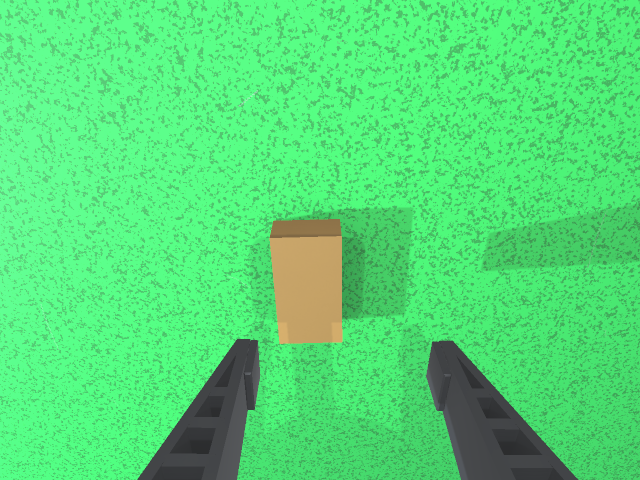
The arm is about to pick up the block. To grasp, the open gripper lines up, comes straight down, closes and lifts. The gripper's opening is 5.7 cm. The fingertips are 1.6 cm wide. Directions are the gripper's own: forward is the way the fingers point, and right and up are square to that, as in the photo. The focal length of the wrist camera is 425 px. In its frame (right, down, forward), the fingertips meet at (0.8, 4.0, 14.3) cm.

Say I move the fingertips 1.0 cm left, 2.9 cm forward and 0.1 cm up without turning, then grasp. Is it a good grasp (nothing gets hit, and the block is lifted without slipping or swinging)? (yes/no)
no

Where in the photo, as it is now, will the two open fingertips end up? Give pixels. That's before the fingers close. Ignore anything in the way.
(242, 303) and (386, 304)

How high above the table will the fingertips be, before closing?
1.8 cm

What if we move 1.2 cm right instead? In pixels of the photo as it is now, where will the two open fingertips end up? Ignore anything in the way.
(295, 357) and (464, 358)

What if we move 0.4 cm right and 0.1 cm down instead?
(271, 360) and (440, 361)

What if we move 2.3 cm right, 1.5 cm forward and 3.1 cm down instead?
(325, 388) and (467, 389)

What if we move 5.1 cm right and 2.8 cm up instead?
(422, 290) and (606, 291)
